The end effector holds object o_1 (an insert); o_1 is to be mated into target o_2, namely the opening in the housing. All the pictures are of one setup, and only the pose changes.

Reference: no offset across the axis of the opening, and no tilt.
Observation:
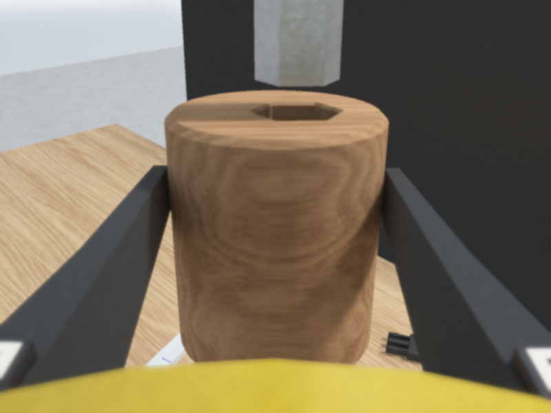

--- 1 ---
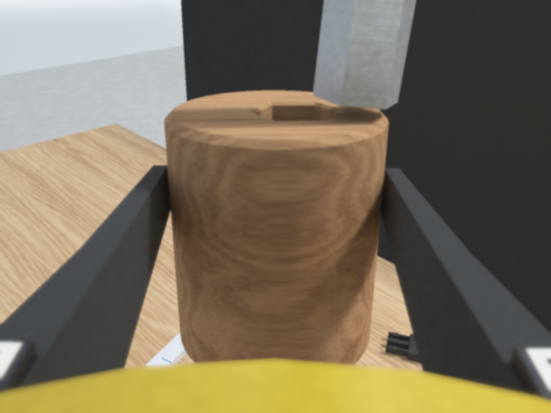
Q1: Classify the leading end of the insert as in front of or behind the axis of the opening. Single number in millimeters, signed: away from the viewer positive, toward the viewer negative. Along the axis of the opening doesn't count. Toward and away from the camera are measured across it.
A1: -2.4
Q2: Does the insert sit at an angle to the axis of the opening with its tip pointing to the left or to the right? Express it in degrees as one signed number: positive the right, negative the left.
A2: -4.9
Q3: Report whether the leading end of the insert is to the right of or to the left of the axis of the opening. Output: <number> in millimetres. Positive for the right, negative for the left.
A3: +13.1
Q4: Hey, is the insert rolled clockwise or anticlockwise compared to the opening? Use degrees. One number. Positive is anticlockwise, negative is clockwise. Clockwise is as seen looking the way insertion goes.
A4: -0.9
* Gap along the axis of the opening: 3.5 mm

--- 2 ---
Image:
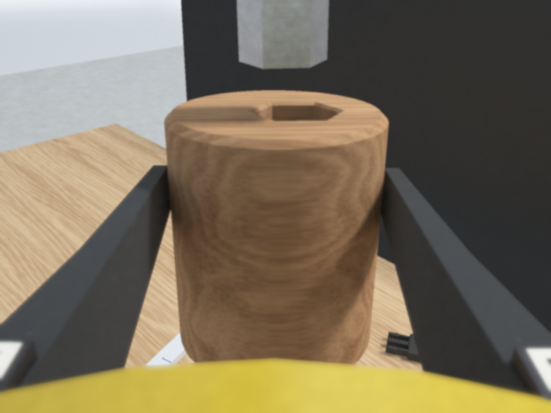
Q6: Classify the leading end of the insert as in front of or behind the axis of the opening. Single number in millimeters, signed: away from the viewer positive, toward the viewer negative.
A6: -2.9
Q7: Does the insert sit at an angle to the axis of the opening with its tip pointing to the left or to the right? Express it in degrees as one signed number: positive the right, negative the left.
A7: +0.7
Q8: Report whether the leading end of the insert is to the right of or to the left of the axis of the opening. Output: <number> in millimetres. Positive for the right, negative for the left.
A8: -3.2
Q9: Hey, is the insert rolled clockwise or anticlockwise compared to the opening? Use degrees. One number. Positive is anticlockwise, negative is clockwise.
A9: 0.0
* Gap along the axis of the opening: 11.7 mm

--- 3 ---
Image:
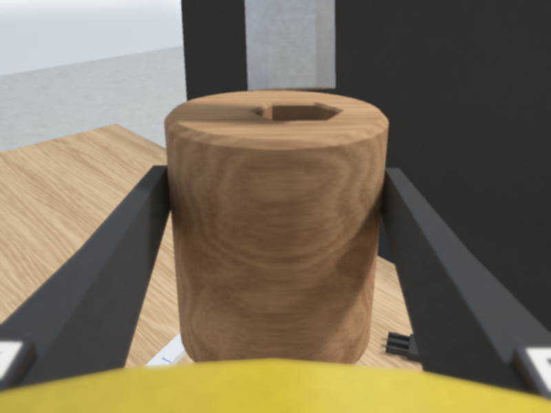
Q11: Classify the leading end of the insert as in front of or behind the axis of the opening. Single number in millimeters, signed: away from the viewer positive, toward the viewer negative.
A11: -4.1
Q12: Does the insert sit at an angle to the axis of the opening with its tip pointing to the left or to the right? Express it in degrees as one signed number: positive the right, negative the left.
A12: +2.3
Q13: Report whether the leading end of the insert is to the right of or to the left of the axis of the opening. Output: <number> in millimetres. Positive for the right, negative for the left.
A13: -1.2
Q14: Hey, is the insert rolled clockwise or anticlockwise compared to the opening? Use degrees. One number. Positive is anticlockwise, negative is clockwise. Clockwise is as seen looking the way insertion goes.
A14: -3.5
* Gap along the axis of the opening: 5.7 mm

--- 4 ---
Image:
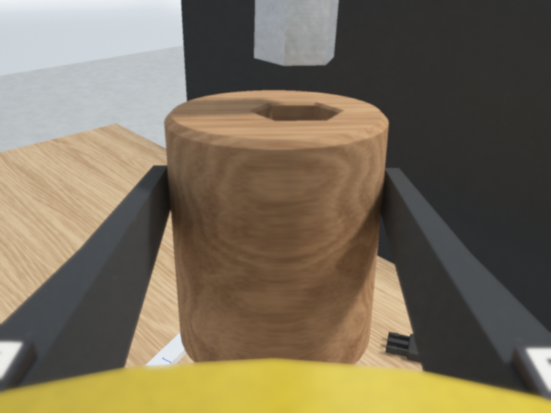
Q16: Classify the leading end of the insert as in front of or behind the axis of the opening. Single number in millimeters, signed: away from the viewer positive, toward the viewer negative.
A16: +5.4
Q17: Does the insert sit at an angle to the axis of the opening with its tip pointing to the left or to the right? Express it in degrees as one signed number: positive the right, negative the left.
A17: -2.2
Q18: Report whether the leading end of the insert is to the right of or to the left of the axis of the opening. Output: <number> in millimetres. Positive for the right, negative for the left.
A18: -0.7
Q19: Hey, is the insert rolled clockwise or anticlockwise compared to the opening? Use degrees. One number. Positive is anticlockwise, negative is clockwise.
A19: +10.4
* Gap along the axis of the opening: 11.3 mm

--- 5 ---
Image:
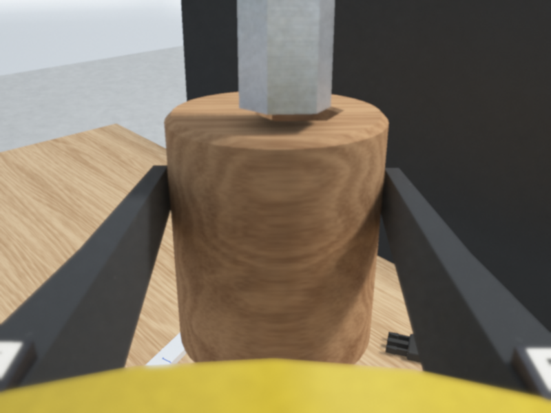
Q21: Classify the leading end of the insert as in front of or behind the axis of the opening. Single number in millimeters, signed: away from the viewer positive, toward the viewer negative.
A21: -12.7
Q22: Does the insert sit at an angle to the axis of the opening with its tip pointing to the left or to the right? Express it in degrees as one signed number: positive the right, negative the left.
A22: +0.1
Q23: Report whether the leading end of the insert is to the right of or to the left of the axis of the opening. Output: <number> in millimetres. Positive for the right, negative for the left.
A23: -2.5
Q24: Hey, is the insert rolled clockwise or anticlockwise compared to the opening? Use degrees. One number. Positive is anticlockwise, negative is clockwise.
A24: +4.3
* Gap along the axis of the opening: 3.6 mm

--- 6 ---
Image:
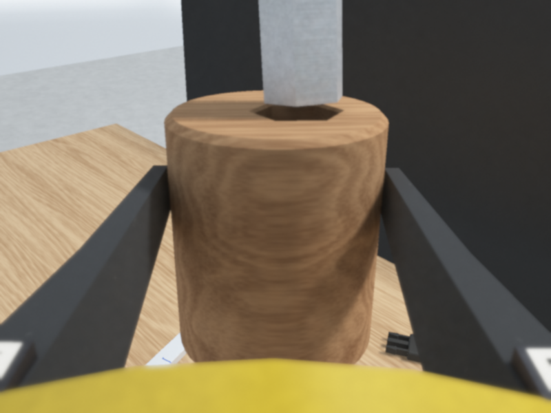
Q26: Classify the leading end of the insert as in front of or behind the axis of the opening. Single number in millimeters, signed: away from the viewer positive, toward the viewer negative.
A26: +1.3
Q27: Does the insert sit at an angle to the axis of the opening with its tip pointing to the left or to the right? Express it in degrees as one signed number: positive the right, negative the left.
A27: +3.1
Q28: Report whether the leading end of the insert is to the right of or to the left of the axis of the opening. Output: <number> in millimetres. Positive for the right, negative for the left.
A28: +1.6
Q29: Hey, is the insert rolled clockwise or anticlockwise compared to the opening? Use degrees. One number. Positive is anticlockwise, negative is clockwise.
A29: +13.3
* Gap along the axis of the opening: 2.3 mm

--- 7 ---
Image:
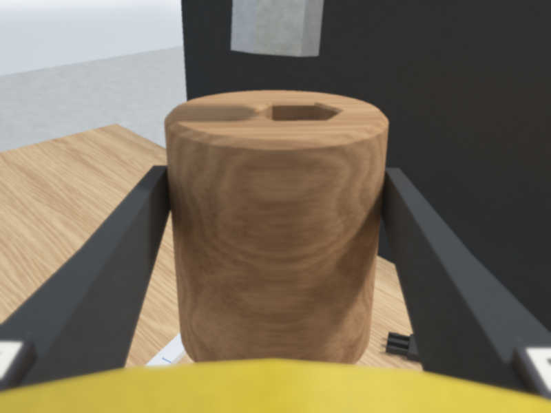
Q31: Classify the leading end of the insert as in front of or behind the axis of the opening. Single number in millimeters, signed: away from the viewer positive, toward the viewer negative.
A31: -1.9
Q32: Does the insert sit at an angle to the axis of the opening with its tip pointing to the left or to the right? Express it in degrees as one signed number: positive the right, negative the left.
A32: -3.6
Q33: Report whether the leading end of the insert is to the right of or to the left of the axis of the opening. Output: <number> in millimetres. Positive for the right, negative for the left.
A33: -5.0
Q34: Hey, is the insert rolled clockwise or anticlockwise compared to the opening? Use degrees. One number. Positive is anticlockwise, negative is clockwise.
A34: -0.1
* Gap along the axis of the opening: 13.2 mm
